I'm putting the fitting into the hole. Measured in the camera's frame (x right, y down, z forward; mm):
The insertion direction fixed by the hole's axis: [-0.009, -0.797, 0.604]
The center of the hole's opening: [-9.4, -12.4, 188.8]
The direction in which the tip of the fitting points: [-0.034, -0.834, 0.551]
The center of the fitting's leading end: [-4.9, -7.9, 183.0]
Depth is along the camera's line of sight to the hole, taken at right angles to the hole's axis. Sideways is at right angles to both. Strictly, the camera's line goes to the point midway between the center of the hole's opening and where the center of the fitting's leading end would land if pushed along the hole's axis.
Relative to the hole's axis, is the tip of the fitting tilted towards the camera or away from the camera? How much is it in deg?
Towards, 4°
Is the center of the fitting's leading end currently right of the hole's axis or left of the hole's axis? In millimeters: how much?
Right, 4 mm
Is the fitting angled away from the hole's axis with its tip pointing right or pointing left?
Left
